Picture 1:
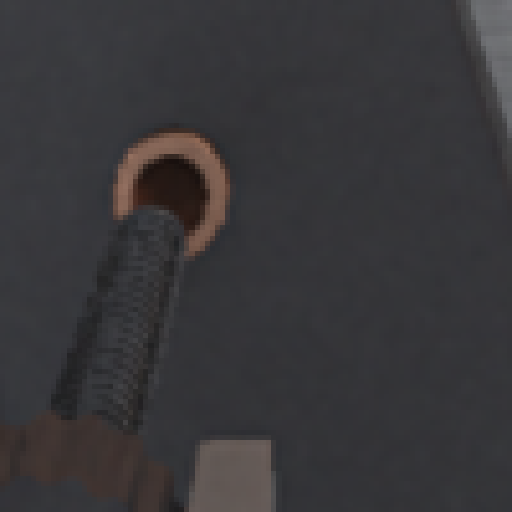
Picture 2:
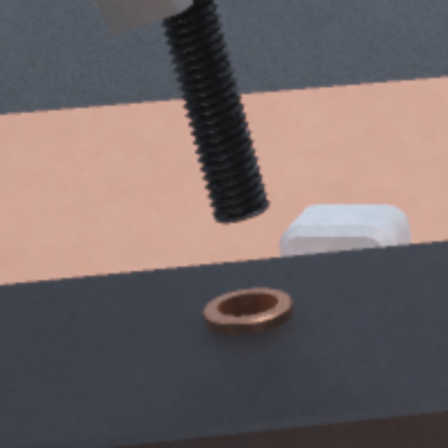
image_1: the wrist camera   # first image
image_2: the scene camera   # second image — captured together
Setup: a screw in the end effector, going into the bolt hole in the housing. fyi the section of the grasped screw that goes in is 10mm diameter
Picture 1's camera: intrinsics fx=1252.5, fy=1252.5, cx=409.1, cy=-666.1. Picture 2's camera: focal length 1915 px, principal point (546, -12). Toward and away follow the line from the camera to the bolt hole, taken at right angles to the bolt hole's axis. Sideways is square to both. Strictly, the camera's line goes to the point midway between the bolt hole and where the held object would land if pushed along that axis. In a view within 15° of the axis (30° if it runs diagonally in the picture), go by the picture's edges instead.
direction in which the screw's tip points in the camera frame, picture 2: [0.22, 0.95, 0.21]
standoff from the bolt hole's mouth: 17 mm
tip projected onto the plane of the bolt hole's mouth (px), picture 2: (252, 305)

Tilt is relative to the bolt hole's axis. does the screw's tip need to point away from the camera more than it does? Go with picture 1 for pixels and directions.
yes
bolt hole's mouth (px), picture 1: (169, 198)
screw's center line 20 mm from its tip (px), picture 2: (212, 102)
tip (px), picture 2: (242, 213)

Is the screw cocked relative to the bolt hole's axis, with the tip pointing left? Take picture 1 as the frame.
yes
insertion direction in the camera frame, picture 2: [0.07, 0.97, 0.22]
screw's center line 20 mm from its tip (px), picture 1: (112, 369)
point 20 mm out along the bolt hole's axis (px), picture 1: (137, 271)

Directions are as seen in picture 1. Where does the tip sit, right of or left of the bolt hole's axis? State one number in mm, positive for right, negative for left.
0
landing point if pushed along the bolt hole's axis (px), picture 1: (174, 188)
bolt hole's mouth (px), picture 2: (247, 304)
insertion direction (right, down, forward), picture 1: [0.00, 0.24, 0.97]
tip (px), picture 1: (148, 247)

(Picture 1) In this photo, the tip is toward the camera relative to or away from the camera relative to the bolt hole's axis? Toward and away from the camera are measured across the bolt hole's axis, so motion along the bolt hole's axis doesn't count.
toward

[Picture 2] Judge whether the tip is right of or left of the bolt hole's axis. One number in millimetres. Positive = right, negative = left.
1
